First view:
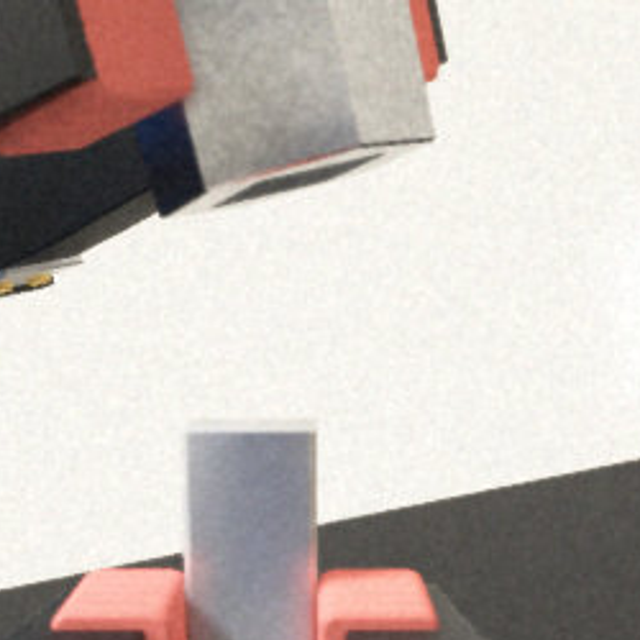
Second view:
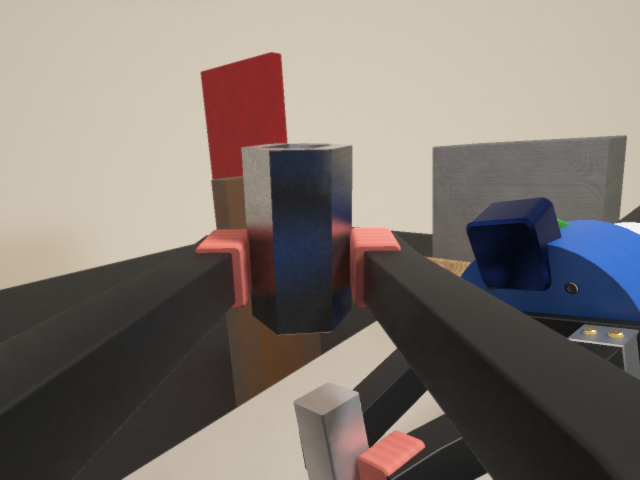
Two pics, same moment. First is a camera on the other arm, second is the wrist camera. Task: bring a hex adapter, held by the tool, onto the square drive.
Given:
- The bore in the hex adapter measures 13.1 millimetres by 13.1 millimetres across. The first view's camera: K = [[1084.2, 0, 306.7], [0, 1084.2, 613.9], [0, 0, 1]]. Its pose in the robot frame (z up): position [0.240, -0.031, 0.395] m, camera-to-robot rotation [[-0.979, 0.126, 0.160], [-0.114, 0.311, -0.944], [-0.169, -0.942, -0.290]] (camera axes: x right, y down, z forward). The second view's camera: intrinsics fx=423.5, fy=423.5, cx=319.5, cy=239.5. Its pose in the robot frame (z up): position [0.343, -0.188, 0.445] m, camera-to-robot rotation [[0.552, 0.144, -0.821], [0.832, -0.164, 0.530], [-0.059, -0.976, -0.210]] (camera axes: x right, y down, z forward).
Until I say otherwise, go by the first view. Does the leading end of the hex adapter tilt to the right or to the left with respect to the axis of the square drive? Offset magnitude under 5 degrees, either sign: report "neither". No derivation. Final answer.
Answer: Right
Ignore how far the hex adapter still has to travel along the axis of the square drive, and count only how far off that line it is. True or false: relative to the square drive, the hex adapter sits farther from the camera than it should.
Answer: False
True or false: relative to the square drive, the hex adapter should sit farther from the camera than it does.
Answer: True
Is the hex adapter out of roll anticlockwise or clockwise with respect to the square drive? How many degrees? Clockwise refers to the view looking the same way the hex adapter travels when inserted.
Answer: 25 degrees anticlockwise
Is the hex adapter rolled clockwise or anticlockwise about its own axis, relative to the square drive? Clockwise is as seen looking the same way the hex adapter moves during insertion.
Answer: Anticlockwise
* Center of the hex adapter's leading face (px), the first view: (295, 181)
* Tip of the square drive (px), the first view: (251, 424)
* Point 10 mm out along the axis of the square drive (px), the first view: (250, 317)
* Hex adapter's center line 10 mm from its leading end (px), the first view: (266, 63)
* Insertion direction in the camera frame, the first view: [0.00, 0.96, 0.27]
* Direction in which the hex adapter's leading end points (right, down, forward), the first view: [0.25, 0.93, 0.27]
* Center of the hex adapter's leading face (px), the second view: (302, 313)
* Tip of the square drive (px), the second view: (325, 397)
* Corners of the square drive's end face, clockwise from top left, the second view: (291, 402), (328, 381), (360, 392), (322, 415)
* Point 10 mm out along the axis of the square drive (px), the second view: (318, 360)
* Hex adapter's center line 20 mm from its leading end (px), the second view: (300, 239)
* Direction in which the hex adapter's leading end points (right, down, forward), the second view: [0.01, 0.96, 0.28]
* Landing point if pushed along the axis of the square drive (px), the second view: (317, 392)
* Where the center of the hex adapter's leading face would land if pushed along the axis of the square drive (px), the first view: (296, 425)
